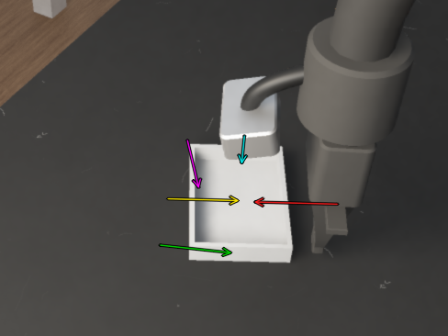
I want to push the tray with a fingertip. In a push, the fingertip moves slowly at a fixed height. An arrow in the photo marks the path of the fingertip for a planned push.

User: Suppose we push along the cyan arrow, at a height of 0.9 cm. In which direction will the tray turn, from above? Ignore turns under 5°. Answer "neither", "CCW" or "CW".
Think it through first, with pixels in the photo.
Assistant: The push goes from [244, 135] to [241, 162].
In the photo, it goes mostly down.
The center of mass is at [237, 203].
The push's line passes through the center of mass.
Pushing down, through the center of mass, slides it with almost no turn.
Answer: neither
